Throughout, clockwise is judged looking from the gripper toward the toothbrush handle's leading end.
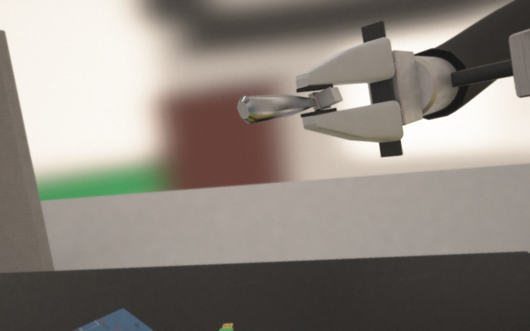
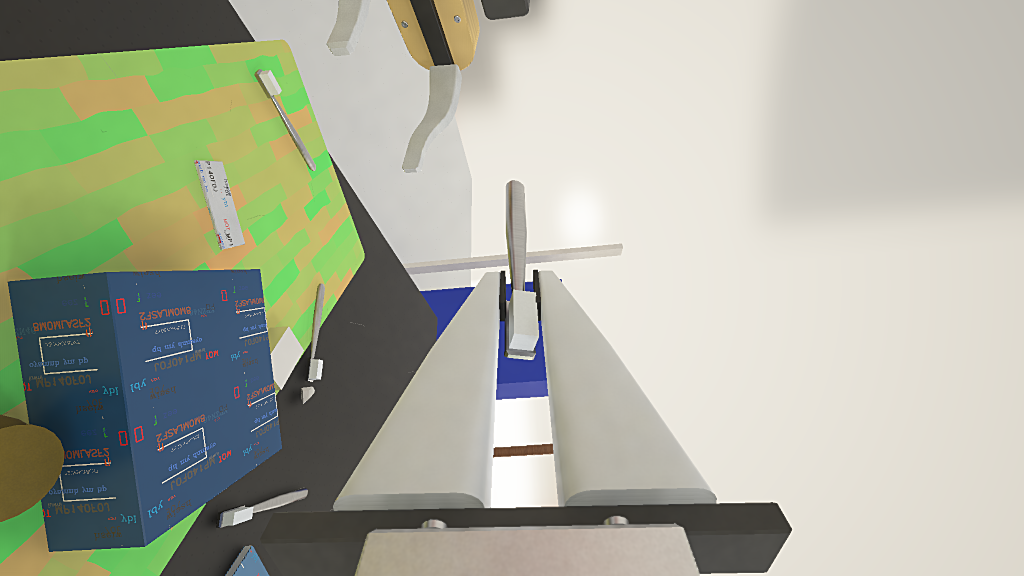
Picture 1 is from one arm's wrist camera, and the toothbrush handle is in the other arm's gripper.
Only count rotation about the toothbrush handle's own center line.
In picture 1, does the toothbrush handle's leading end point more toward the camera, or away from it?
Toward

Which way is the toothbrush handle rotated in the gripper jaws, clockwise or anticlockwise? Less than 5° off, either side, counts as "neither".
Clockwise

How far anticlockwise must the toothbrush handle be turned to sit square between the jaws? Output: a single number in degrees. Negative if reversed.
13
